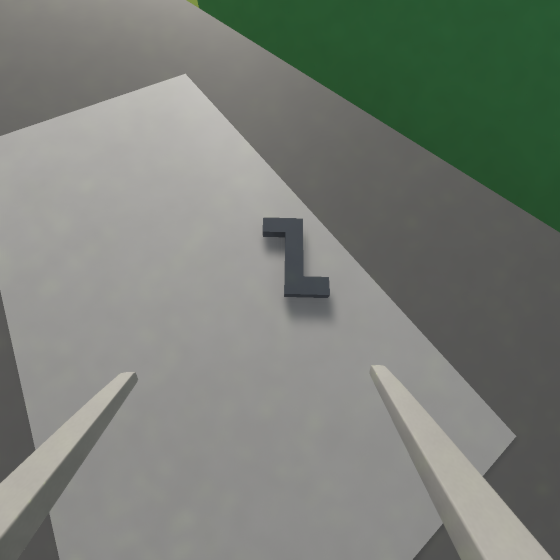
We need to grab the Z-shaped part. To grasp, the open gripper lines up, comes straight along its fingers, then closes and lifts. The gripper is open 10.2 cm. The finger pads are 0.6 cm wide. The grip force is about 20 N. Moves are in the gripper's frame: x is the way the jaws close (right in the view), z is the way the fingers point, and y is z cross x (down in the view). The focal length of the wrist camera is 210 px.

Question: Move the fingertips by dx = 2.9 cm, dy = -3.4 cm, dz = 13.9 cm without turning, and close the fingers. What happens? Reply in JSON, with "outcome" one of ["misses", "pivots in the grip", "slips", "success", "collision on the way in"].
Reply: {"outcome": "misses"}

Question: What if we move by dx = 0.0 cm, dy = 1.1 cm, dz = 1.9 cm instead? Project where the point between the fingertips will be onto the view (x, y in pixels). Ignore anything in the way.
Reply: (258, 359)

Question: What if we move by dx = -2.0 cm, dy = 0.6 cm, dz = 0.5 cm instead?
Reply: (213, 374)

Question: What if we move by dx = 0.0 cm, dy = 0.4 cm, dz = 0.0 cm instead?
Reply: (255, 379)

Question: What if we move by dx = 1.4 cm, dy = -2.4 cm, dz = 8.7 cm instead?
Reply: (280, 259)

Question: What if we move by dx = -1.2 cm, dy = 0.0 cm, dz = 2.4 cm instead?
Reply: (235, 337)

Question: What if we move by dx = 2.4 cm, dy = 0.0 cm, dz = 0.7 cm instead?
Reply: (307, 359)

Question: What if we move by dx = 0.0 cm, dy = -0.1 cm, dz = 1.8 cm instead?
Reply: (257, 344)
